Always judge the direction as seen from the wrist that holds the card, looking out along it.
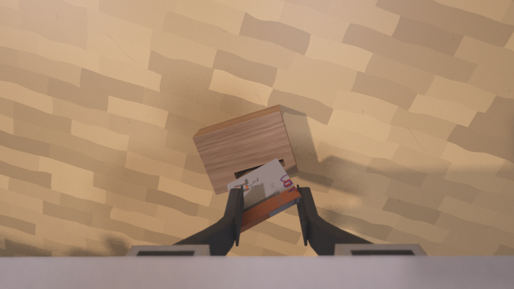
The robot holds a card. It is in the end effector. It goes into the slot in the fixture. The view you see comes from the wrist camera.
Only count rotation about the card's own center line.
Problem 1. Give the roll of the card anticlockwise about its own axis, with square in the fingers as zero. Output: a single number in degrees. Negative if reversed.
24
